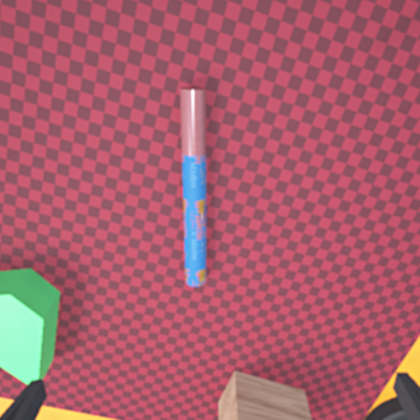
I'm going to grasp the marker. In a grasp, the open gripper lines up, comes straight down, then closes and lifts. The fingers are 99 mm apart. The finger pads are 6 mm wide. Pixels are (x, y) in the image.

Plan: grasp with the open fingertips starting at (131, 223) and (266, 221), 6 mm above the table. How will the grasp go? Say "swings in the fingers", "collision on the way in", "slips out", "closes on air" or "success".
success
